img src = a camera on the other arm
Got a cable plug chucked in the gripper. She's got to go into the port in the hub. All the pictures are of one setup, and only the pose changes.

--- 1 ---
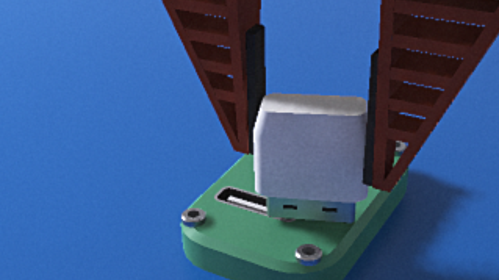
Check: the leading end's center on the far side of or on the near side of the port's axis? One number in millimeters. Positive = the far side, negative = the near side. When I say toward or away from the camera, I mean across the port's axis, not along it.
-7
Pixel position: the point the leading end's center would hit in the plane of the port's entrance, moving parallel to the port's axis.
(310, 220)
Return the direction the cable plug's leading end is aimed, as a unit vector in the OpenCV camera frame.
[0.07, 0.81, 0.59]
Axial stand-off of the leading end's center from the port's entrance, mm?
2 mm

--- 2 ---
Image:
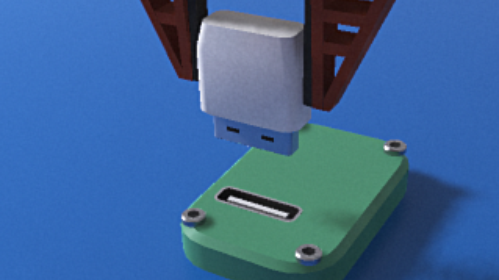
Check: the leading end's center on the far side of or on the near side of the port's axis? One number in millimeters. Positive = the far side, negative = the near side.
0
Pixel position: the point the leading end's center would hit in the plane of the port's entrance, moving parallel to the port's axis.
(257, 203)
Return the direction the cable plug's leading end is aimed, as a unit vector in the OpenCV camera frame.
[0.07, 0.81, 0.59]
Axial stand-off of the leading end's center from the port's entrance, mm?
17 mm

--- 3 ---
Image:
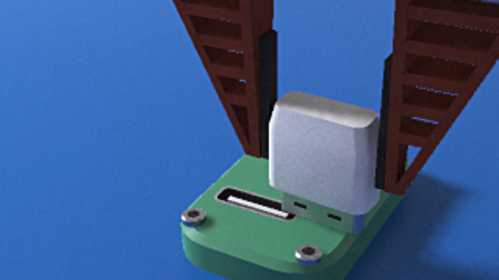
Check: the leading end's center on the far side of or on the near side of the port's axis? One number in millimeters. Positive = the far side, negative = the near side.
-6
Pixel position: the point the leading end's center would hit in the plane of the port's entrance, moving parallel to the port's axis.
(322, 218)
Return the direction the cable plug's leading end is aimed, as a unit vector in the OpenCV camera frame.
[0.07, 0.81, 0.59]
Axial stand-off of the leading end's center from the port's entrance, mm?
0 mm

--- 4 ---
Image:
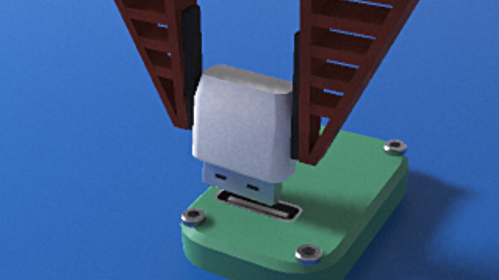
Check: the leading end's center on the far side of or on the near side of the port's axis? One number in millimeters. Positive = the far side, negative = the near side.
2
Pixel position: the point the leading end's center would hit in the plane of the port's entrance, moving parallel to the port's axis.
(241, 199)
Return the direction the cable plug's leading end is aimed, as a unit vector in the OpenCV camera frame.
[-0.03, 0.86, 0.51]
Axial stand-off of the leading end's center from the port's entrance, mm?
3 mm

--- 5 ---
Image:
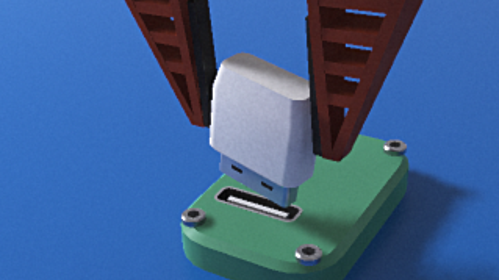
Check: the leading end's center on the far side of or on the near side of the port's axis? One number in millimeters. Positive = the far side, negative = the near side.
-5
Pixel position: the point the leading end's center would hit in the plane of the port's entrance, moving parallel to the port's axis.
(257, 215)
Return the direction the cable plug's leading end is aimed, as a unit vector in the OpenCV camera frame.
[-0.03, 0.76, 0.64]
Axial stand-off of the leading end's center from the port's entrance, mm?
9 mm
